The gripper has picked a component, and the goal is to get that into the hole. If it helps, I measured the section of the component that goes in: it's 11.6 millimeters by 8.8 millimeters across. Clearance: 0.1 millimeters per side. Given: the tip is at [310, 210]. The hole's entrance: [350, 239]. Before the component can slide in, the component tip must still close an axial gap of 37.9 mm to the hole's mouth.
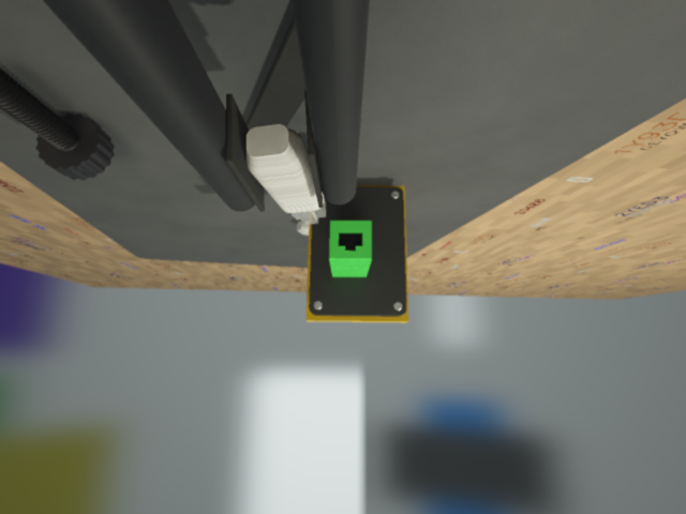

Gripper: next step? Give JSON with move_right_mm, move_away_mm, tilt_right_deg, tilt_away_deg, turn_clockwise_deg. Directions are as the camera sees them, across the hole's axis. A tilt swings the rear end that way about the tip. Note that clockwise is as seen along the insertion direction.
{"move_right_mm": 15.8, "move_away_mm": -2.5, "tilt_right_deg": 6, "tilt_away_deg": 2, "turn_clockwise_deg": 5}
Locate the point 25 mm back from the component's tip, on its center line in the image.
[295, 185]
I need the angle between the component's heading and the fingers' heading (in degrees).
6.0
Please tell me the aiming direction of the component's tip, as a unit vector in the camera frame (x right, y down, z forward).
[0.11, 0.19, 0.98]
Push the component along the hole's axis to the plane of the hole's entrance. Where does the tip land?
[317, 238]
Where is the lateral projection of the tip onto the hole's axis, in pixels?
[352, 212]
